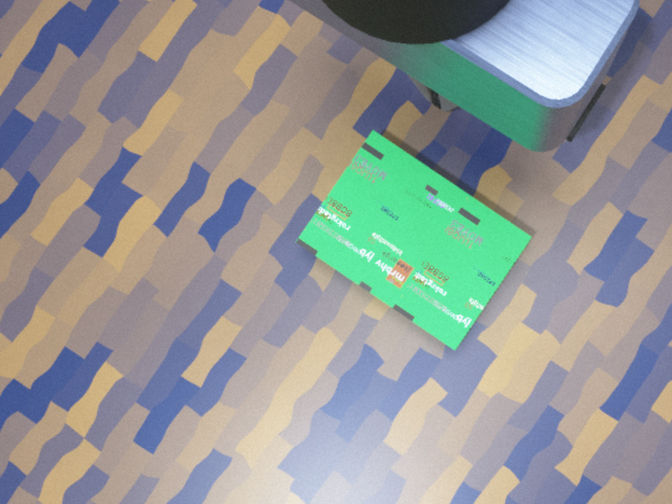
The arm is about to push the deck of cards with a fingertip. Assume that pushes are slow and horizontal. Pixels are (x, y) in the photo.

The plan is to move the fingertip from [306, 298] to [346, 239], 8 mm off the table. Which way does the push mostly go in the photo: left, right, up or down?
up

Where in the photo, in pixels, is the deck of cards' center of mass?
[415, 241]

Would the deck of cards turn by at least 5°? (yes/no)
yes
